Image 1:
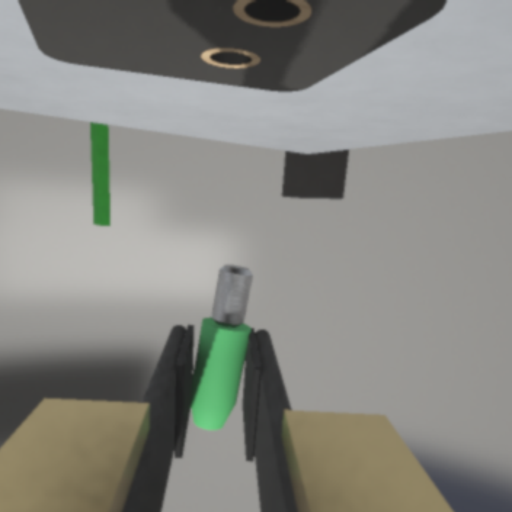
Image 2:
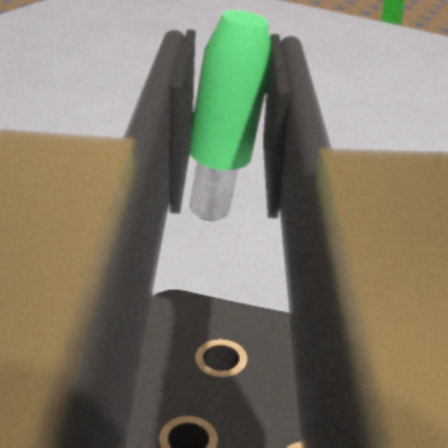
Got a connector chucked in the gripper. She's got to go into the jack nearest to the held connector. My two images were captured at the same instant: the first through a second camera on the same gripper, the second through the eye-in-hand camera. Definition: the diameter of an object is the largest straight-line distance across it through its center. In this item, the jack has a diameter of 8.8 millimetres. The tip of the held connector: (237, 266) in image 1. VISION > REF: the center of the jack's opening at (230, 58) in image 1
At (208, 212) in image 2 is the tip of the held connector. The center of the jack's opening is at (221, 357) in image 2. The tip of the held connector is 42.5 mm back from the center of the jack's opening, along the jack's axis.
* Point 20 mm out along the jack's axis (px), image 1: (225, 162)
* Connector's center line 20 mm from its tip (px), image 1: (222, 347)
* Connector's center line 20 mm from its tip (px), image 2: (225, 124)
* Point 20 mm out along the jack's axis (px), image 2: (223, 297)
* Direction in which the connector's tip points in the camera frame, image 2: [-0.18, 0.91, 0.36]
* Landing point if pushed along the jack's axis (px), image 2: (205, 356)
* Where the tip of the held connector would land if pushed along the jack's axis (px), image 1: (249, 60)
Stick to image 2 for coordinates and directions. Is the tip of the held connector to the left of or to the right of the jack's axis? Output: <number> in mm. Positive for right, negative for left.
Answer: -4
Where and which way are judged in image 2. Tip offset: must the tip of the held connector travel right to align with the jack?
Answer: Yes
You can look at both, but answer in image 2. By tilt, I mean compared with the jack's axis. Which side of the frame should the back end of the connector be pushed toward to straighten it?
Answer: Left
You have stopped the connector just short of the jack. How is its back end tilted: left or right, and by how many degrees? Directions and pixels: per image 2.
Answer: Right, 7°
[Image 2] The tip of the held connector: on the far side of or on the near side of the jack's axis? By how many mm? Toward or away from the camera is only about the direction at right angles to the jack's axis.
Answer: 0 mm
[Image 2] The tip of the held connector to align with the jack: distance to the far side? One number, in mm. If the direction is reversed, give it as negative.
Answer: 0
